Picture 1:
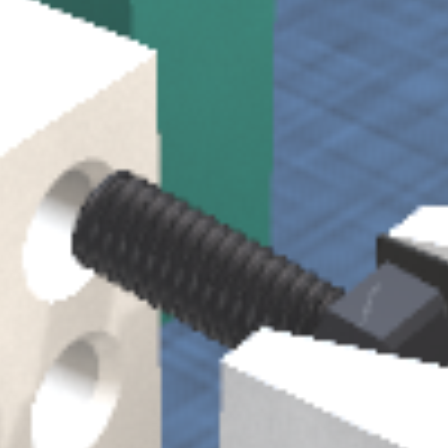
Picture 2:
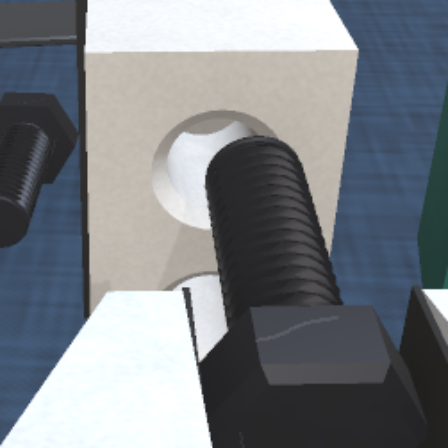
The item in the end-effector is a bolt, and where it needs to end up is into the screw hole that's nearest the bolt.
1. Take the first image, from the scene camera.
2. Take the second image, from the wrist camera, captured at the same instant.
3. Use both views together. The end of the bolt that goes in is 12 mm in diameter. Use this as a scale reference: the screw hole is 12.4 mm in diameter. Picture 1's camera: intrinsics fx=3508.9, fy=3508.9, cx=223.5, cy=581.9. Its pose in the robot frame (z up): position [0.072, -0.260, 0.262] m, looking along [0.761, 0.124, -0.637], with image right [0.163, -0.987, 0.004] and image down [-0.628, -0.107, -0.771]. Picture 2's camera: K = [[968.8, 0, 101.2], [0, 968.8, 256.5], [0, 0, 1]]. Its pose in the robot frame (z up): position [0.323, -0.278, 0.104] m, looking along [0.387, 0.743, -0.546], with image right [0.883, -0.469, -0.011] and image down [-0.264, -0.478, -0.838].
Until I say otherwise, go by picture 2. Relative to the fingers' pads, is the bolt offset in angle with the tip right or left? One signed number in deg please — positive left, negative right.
0.9
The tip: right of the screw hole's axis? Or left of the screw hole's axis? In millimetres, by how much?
right, 3.9 mm
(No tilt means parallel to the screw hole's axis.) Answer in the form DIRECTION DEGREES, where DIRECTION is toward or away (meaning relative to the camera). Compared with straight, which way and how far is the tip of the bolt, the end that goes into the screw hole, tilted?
toward 7.4
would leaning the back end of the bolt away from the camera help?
no
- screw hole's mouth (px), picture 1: [72, 230]
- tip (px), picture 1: [102, 216]
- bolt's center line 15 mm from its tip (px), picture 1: [211, 277]
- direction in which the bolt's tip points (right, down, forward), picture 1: [-0.79, -0.48, 0.37]
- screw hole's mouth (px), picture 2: [218, 172]
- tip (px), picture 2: [252, 174]
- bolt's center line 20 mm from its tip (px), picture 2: [277, 285]
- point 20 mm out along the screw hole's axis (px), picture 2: [236, 262]
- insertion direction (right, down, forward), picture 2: [0.01, -0.55, 0.84]
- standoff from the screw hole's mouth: 0.9 mm
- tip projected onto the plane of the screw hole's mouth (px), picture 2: [252, 171]
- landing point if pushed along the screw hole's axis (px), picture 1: [96, 213]
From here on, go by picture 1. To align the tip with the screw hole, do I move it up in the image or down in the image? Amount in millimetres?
down, 2.8 mm
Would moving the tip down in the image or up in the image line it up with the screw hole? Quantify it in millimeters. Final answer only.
down, 2.8 mm
